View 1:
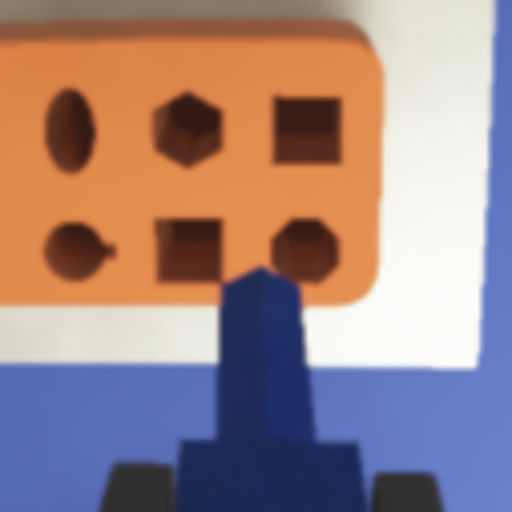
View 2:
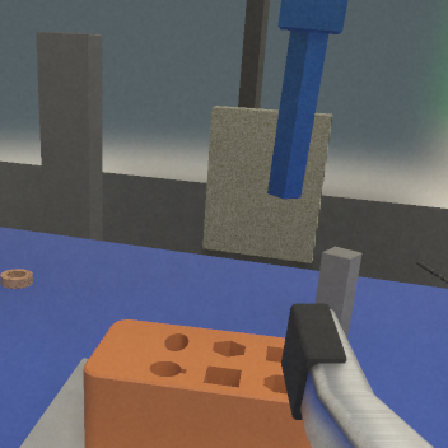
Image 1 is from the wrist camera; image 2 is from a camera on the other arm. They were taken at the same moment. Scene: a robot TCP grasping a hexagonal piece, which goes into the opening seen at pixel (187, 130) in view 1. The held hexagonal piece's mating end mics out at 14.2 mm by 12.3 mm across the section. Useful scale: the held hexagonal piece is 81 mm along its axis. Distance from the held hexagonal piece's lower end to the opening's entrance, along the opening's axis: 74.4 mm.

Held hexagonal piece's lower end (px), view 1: [259, 307]
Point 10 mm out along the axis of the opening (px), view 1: [183, 139]
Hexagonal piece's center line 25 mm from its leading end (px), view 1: [262, 384]
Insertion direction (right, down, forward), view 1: [0.00, -0.42, 0.91]
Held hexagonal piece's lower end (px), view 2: [284, 193]
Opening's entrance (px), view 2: [229, 348]
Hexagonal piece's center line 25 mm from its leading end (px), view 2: [294, 125]
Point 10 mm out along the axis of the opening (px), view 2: [230, 328]
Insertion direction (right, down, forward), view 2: [-0.05, 0.93, 0.37]
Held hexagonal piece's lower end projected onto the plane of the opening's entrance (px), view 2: [264, 368]
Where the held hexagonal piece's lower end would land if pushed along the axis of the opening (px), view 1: [269, 198]

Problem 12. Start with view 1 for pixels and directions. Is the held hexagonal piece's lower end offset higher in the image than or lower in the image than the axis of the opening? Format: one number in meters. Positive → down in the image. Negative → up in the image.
0.0141

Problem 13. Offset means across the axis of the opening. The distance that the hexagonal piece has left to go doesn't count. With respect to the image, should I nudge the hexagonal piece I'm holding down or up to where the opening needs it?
up

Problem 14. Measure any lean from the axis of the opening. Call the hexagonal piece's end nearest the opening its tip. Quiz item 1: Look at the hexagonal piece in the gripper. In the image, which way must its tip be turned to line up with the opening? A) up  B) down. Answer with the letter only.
B

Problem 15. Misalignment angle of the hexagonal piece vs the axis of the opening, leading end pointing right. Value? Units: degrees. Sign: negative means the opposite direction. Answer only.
-2

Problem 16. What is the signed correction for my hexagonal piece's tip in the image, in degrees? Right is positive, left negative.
2°

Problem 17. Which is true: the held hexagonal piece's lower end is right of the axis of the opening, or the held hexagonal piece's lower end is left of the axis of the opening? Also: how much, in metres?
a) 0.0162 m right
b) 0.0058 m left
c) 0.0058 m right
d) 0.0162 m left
a
